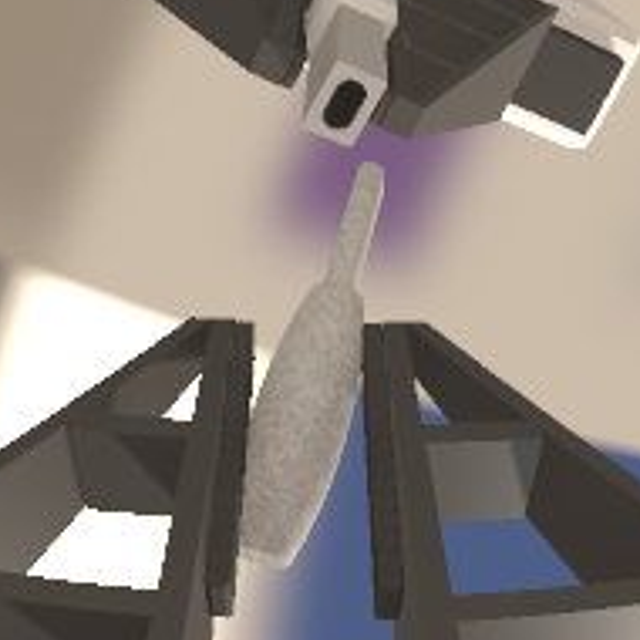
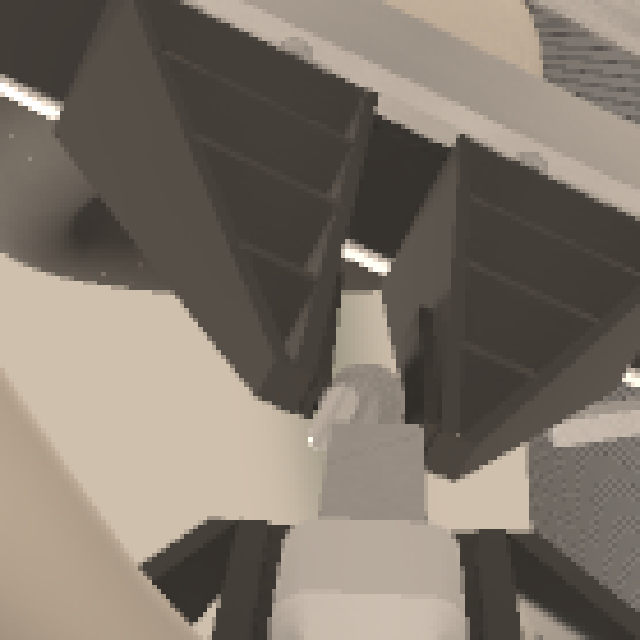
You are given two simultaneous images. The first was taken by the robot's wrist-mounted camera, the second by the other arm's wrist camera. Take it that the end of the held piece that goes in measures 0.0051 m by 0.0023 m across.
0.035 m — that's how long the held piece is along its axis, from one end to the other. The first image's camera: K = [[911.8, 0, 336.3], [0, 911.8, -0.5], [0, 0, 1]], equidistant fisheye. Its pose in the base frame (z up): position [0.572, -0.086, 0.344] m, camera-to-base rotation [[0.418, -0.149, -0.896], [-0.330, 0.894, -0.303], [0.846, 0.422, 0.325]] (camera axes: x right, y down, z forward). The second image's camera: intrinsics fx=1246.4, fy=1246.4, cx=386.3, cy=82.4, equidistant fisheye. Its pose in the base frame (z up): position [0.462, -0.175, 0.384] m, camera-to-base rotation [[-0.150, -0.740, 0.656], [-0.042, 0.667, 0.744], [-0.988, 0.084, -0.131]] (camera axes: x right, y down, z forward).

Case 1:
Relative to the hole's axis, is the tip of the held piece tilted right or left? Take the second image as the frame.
Left

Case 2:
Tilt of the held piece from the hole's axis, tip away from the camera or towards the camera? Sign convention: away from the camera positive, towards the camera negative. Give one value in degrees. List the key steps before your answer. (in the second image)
Tip at (333, 417)
30 mm back along its center line: (369, 403)
If it were straight, that would be at (349, 288)
The difference has a component of 105.0 px away from the camera
At about 10.16 px/mm, that's 105.0 / 10.16 = 10.3 mm
Its tail end leans asin(10.3 / 30) = 20° that way, so its tip points towards the camera
Final answer: -20

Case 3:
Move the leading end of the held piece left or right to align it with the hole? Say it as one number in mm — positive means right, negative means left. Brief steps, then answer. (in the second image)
Tip at (333, 417), hole at (374, 484)
Gap along the axis ≈ 10.5 mm
Pushed straight in, it lands at (325, 485)
Its miss has a component of 48.8 px left
Scale that way ≈ 16.52 px/mm
Offset = 48.8 / 16.52 = 3.0 mm
Final answer: 3.0

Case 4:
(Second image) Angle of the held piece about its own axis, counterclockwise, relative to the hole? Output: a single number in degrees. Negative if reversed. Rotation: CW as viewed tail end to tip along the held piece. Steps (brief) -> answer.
Across its tip, its midline runs from (318, 410) to (348, 425)
Matched to the hole, that would run from (316, 416) to (350, 419)
So it's rolled about 24° counterclockwise
Final answer: 24

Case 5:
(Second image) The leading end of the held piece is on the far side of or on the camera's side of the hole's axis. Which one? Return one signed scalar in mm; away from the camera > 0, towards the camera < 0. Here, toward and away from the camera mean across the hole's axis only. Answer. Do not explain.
0.3
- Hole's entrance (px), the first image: (344, 105)
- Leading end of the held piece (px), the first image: (371, 179)
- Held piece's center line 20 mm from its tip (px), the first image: (312, 379)
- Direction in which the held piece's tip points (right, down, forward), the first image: [0.24, -0.63, 0.74]
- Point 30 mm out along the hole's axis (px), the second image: (380, 325)
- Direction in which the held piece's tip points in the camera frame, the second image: [-0.07, -0.22, -0.97]
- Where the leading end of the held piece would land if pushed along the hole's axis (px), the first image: (370, 118)
